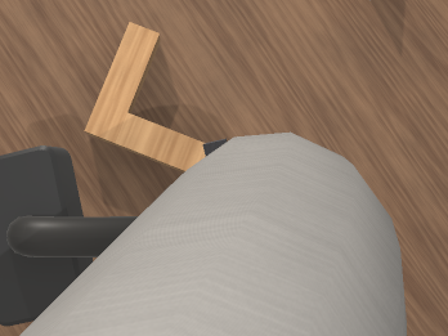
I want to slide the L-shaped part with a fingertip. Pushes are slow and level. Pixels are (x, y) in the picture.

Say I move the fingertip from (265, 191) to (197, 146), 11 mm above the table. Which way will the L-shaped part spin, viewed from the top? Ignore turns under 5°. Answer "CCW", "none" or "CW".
none
